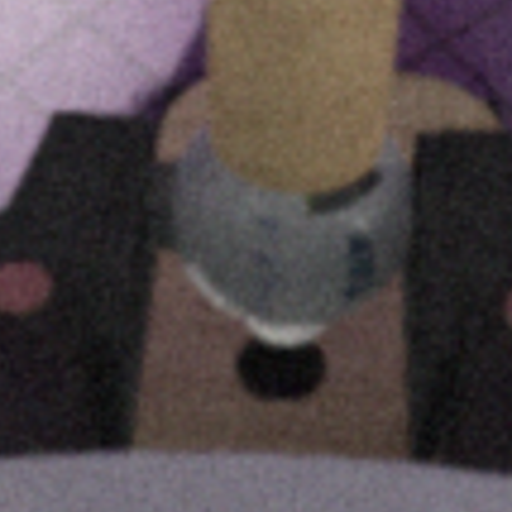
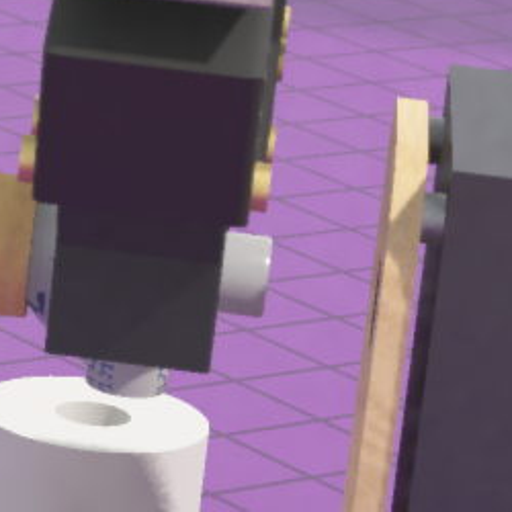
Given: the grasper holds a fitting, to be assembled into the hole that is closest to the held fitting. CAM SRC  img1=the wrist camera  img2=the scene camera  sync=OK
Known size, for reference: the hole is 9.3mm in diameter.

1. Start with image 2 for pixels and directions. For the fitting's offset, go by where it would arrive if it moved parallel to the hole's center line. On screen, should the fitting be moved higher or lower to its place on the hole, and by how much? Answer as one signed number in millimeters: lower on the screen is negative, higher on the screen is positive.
-1.4 mm

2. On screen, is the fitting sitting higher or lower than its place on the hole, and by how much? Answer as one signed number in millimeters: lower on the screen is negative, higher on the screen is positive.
+1.4 mm
